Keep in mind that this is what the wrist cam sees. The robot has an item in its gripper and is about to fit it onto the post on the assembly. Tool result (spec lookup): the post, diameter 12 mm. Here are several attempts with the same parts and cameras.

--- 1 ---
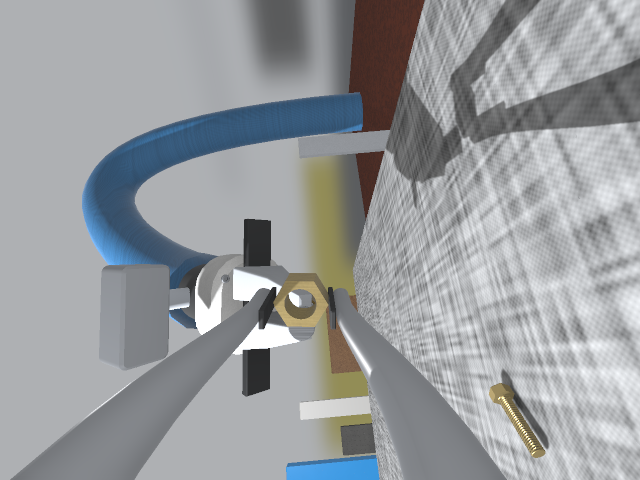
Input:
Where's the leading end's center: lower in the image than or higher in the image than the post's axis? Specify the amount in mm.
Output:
15 mm higher
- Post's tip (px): [301, 327]
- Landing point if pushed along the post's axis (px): [303, 293]
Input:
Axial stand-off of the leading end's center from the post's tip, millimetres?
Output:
Hard to tell when looking along the axis: probably 0 to 10 mm. A side view would help.

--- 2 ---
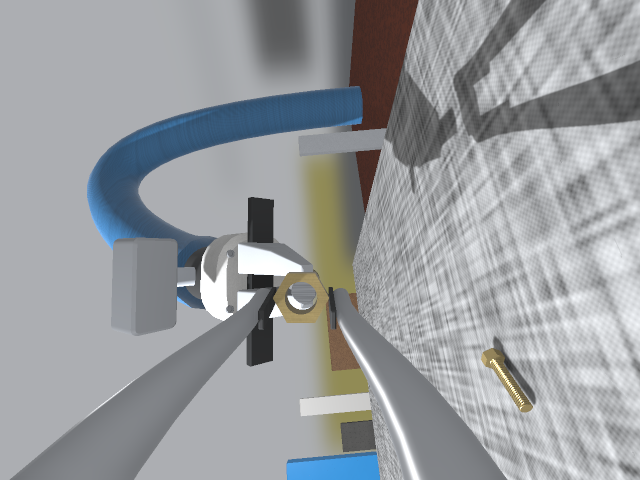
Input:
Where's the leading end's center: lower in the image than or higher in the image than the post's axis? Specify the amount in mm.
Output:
0 mm
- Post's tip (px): [303, 291]
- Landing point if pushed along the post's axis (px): [303, 291]
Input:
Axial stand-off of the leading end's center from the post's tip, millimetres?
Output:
Hard to tell when looking along the axis: probably 2 to 18 mm. A side view would help.

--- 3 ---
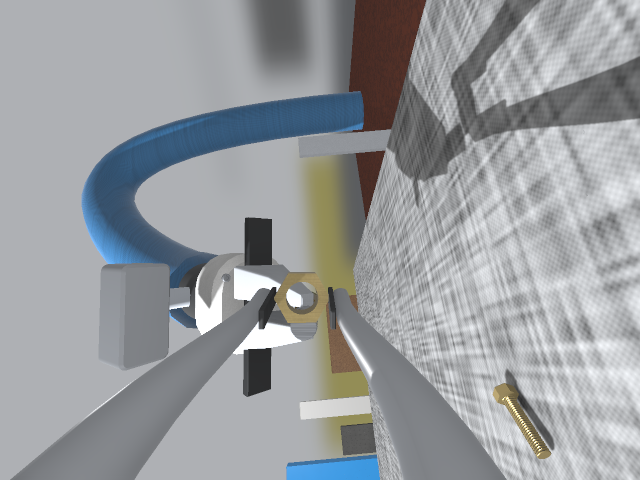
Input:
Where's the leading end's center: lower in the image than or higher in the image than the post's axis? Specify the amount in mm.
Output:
14 mm higher
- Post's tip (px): [303, 327]
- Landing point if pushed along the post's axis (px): [301, 294]
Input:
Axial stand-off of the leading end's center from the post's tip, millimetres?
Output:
Hard to tell when looking along the axis: probably 0 to 8 mm. A side view would help.

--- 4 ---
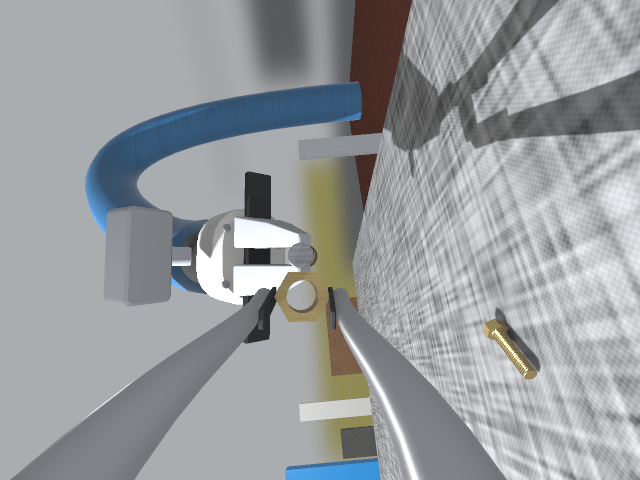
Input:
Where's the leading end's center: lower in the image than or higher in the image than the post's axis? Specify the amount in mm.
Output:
17 mm lower
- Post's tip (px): [300, 255]
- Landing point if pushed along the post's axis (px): [301, 293]
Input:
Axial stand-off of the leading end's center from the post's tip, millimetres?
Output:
Hard to tell when looking along the axis: probably 0 to 13 mm. A side view would help.

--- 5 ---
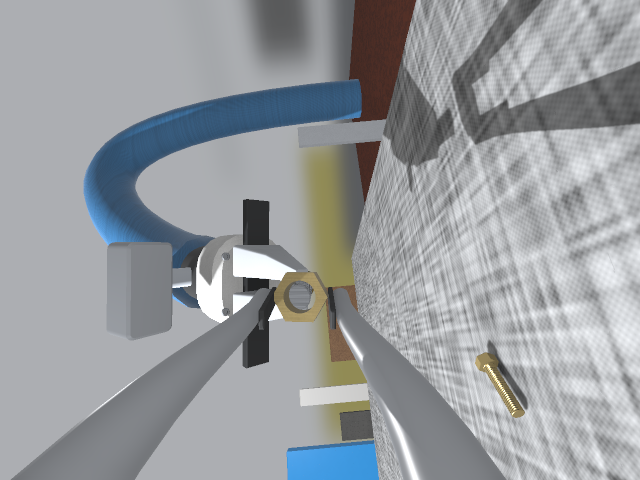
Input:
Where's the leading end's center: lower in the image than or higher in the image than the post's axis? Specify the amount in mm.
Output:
3 mm higher
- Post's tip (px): [297, 297]
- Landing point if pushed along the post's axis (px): [304, 290]
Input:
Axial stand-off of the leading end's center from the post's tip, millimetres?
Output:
Hard to tell when looking along the axis: probably 2 to 18 mm. A side view would help.

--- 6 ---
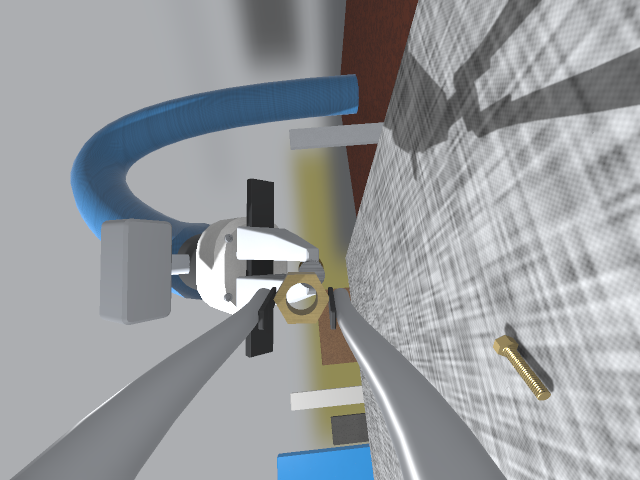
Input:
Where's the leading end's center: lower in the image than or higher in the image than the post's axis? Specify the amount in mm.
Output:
8 mm lower
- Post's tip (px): [311, 275]
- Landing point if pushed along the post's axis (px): [301, 294]
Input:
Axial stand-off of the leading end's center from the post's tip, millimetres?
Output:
Hard to tell when looking along the axis: probably 0 to 7 mm. A side view would help.

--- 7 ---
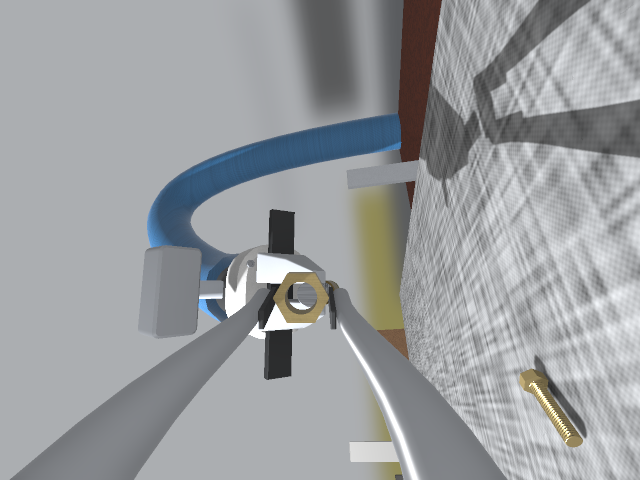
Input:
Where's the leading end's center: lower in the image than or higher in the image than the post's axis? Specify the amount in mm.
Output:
0 mm
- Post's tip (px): [309, 294]
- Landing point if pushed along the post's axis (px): [306, 294]
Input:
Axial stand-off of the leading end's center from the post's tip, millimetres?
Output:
Hard to tell when looking along the axis: probably 0 to 14 mm. A side view would help.

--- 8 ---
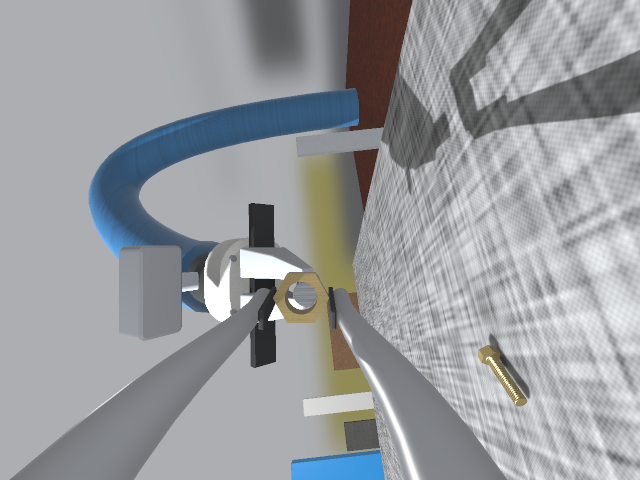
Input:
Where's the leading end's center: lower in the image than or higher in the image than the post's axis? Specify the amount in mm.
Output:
2 mm higher
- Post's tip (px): [304, 294]
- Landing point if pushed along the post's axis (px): [304, 289]
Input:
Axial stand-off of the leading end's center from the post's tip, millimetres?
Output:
Hard to tell when looking along the axis: probably 8 to 24 mm. A side view would help.
